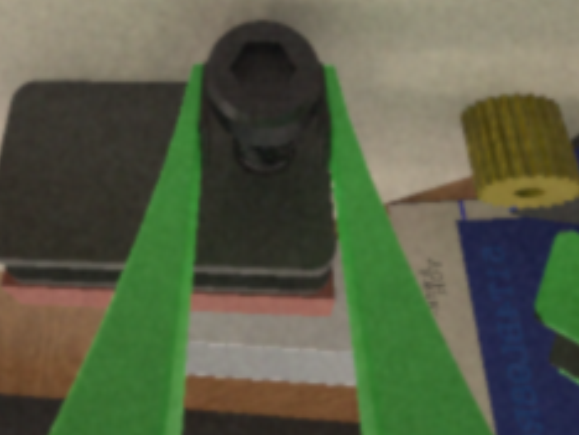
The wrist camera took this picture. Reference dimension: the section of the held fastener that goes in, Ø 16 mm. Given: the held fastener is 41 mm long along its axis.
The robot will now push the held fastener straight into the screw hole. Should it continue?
Yes. It's lined up and straight, so guide it straight in.
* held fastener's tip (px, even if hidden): (264, 140)
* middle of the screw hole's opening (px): (263, 144)
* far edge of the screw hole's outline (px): (263, 112)
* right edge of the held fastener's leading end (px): (292, 140)
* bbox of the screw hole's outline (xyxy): [231, 112, 296, 177]
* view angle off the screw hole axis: 20 deg
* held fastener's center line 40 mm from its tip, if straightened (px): (262, 69)
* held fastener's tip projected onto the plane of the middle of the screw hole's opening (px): (264, 143)
